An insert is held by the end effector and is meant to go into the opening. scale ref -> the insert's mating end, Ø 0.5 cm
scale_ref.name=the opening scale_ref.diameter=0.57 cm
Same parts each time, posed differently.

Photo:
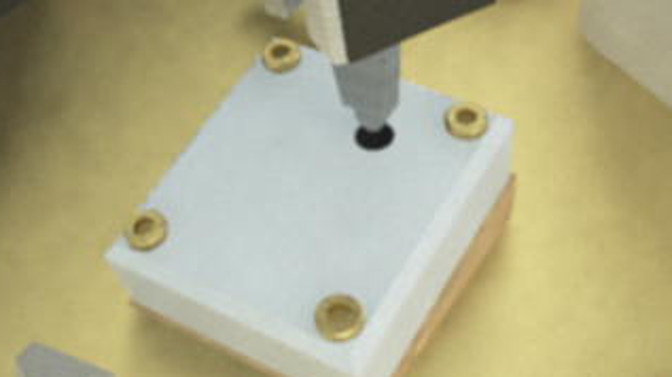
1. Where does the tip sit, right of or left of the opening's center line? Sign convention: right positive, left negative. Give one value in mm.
0
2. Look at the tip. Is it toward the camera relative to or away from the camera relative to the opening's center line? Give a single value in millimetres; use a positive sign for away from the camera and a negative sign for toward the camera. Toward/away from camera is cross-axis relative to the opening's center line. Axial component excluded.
0
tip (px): (373, 124)
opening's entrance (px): (374, 135)

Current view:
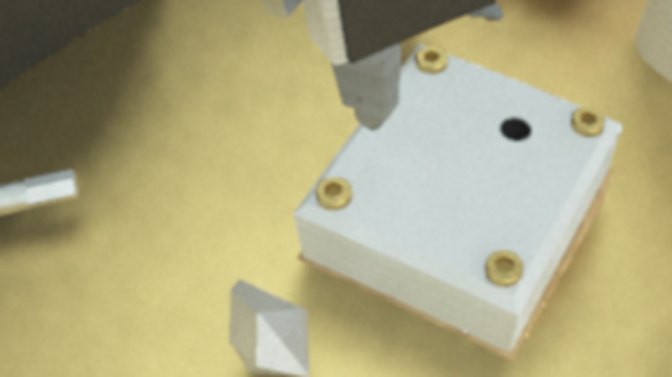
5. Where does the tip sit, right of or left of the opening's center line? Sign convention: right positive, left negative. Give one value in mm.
-23
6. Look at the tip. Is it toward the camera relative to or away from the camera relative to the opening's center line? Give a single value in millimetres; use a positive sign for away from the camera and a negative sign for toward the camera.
-22
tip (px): (373, 124)
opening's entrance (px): (515, 129)

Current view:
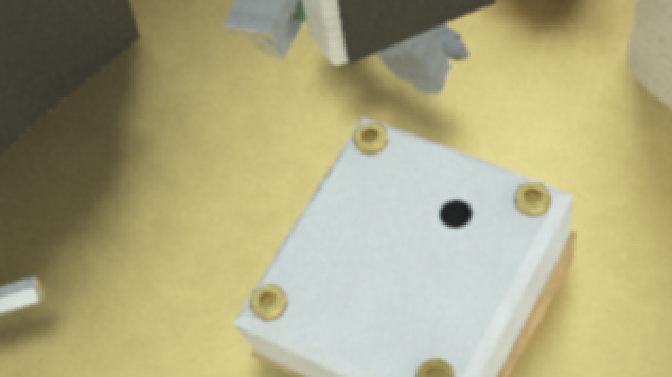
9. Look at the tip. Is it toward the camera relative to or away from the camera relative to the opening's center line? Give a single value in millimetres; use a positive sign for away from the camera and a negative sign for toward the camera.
5
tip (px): (435, 87)
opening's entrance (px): (455, 213)

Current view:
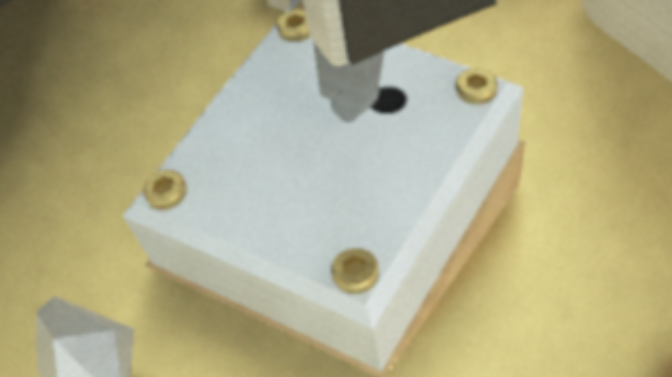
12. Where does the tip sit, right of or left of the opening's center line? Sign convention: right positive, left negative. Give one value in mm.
-6
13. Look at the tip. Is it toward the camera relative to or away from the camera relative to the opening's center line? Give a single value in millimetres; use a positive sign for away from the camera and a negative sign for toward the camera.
-5
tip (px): (348, 116)
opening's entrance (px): (387, 99)

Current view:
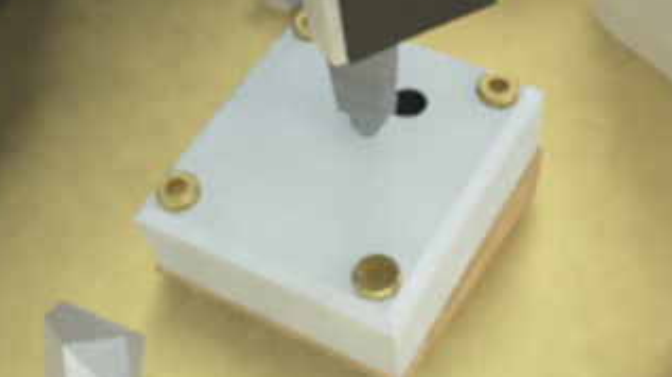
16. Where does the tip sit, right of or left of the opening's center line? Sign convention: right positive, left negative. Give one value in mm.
-6
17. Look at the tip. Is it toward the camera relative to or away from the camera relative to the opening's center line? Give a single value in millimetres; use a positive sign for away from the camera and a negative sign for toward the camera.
-6
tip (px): (368, 131)
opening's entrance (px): (407, 102)

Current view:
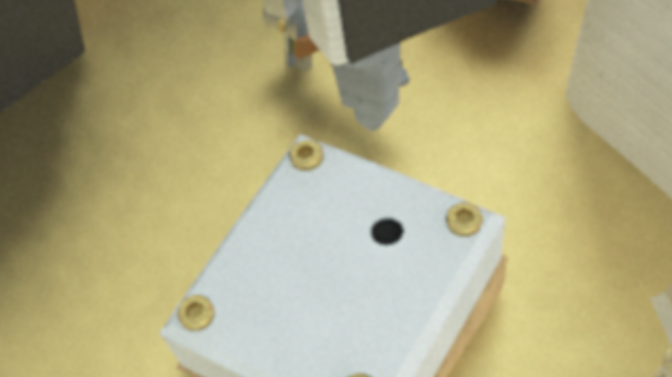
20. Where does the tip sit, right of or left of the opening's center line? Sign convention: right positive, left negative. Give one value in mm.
0
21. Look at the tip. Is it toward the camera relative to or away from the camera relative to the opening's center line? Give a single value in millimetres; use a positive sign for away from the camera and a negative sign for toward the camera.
0
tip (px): (373, 124)
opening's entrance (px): (387, 231)

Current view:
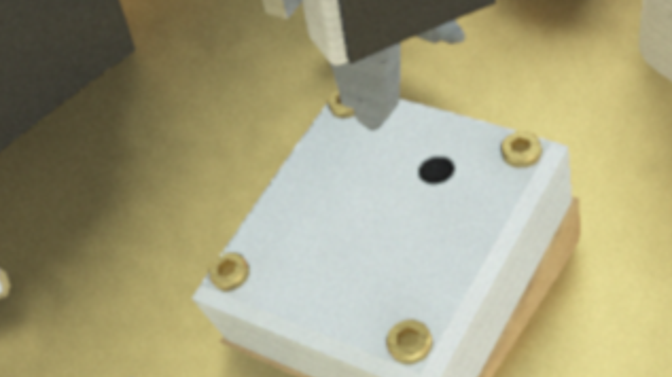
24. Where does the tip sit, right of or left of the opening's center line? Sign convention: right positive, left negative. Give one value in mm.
-7
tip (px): (373, 124)
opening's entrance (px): (436, 169)
